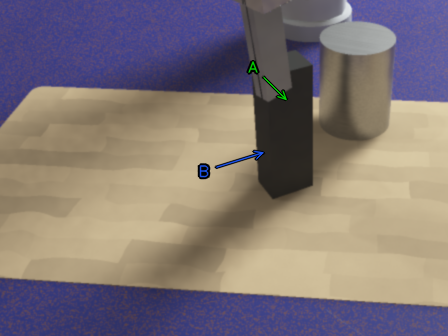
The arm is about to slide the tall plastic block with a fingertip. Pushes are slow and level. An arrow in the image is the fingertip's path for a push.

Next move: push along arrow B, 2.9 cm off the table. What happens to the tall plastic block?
It slides, and turns clockwise by about 10° (seen from above).
